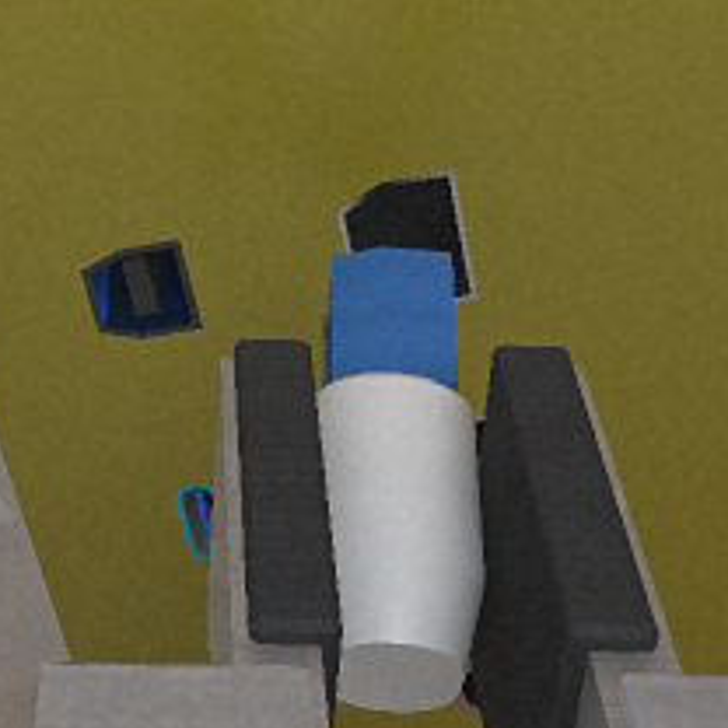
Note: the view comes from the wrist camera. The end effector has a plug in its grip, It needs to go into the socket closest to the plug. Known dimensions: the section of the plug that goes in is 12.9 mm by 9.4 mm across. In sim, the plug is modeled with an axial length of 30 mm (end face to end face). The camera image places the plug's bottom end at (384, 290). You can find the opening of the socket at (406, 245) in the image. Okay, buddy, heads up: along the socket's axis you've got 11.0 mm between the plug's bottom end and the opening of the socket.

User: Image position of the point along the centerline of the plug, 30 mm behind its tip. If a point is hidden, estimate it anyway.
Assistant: (392, 676)
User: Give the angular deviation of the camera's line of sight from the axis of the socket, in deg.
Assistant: 39°
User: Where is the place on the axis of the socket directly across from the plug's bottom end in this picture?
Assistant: (423, 329)
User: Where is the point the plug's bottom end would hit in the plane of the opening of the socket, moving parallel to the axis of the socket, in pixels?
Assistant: (369, 208)
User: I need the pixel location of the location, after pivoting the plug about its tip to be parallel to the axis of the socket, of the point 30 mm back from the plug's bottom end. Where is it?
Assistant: (440, 596)
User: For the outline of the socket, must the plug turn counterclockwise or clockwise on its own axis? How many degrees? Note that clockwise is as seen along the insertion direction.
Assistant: counterclockwise, 14°
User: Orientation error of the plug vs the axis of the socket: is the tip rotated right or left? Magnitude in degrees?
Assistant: right, 8°
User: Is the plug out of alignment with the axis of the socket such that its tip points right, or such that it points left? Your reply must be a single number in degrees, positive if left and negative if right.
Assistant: -8
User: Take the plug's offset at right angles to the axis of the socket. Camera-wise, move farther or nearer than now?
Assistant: Farther
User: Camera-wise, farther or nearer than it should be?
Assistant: Nearer
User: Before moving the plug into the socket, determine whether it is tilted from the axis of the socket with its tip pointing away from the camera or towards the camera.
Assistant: towards
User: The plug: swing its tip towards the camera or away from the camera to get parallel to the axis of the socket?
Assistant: away
